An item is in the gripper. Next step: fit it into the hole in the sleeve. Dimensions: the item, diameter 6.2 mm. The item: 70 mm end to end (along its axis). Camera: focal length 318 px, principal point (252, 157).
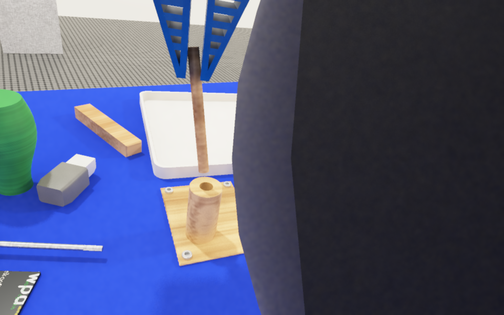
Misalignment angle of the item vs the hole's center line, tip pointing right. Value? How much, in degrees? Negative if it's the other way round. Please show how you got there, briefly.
Tip at (203, 171)
50 mm back along its center line: (196, 85)
If it were straight, that would be at (213, 91)
The difference has a component of 18.0 px left
At about 1.94 px/mm, that's 18.0 / 1.94 = 9.3 mm
Its rear end leans asin(9.3 / 50) = 11° that way, so its tip points right
Answer: +11

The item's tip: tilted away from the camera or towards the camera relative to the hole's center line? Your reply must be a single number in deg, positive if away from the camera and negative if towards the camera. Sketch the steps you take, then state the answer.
If it were straight, the item would be seen about 55° from end-on
It's seen about 67° from end-on
Its rear end leans 67 - 55 = 12° away from the camera, so its tip points towards the camera
Answer: -12

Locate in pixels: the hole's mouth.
(206, 186)

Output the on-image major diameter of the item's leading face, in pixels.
10

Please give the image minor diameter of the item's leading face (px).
4

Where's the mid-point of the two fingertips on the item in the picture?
(193, 74)

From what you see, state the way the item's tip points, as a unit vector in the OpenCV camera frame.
[0.03, 0.93, 0.35]

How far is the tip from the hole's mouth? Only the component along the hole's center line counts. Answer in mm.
11.1 mm

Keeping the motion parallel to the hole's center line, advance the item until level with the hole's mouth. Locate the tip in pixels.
(202, 186)
